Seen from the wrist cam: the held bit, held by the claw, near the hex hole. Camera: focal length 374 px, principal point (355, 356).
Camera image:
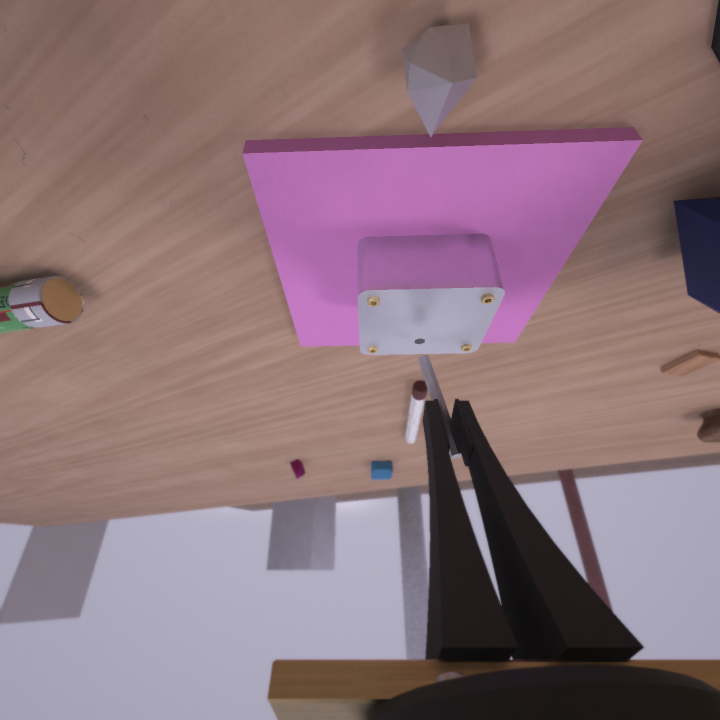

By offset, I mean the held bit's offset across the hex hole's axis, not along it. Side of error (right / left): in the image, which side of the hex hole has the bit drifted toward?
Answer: Right
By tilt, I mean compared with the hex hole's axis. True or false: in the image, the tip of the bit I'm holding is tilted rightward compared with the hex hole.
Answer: False
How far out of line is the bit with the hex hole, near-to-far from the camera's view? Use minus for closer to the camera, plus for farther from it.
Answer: -2.9 mm
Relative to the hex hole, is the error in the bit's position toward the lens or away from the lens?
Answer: Toward the lens
